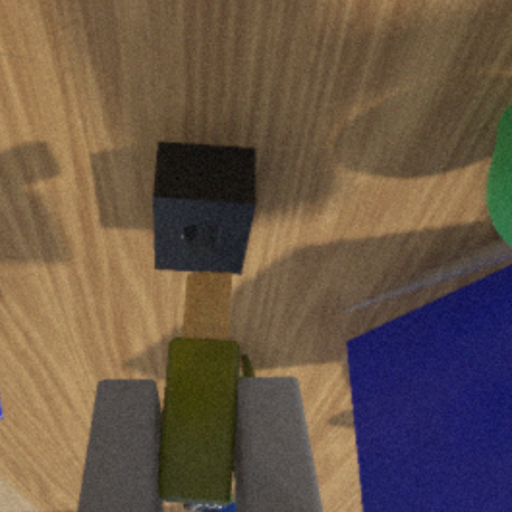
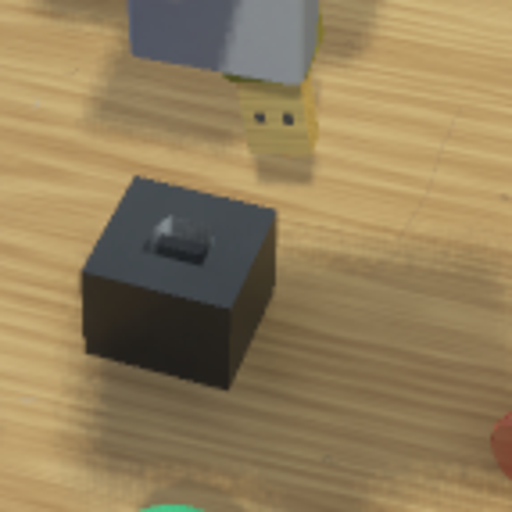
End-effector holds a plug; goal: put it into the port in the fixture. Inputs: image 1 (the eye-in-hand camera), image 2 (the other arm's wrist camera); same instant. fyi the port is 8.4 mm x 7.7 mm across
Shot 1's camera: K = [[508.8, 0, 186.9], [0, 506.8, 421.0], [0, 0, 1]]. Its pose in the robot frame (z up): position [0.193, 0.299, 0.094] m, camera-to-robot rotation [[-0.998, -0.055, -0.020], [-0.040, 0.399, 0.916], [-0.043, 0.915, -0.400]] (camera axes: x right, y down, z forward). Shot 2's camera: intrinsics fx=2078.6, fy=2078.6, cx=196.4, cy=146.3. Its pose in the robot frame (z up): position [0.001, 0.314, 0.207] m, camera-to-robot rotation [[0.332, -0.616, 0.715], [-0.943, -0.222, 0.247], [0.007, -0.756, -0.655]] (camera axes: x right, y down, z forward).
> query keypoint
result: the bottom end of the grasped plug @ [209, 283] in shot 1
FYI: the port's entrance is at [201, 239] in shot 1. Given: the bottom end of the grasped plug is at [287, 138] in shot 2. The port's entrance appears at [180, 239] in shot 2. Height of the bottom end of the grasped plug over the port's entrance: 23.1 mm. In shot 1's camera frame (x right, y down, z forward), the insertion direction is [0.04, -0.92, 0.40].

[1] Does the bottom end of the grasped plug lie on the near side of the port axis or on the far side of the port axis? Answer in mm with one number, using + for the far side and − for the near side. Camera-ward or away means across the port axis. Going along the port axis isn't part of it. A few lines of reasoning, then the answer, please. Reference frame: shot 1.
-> Shot 1: tip at [209, 283], port at [201, 239]
Shot 2: tip at [287, 138], port at [180, 239]
Let g be the gap along the axis, d the offset away from shot 1's camera, and s the offset to the right in shot 1
s ≈ 1.9 mm
In shot 1 it looks 6.9 mm out along the axis: 0.73 g + 0.69 d - 0.01 s = 6.9
In shot 2 it looks 13.2 mm across the axis (right is positive): -0.96 d - 0.29 s = 13.2
Solving: g = 23.0 mm, d = -14.3 mm
=> -14.3
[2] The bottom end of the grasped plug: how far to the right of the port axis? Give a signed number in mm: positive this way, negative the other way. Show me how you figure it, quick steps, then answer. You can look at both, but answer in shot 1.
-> Tip at [209, 283], port at [201, 239]
Gap along the axis ≈ 23.1 mm
Pushed straight in, it lands at [212, 183]
Its miss has a component of 9.5 px right
Scale that way ≈ 5.03 px/mm
Offset = 9.5 / 5.03 = 1.9 mm
=> 1.9
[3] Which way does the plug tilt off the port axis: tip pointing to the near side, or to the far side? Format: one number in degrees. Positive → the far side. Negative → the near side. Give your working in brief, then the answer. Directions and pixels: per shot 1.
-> If it were straight, the plug would be seen about 51° from end-on
It's seen about 62° from end-on
Its back end leans 62 - 51 = 11° to the far side, so its tip points to the near side
=> -11
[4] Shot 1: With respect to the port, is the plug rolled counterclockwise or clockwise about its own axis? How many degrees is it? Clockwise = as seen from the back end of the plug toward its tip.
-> Counterclockwise, 4°
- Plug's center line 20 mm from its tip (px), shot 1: [201, 397]
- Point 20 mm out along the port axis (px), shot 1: [197, 317]
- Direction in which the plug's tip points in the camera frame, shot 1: [0.07, -0.97, 0.23]
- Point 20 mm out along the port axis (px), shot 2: [181, 125]
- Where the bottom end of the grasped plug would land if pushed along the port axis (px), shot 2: [281, 271]
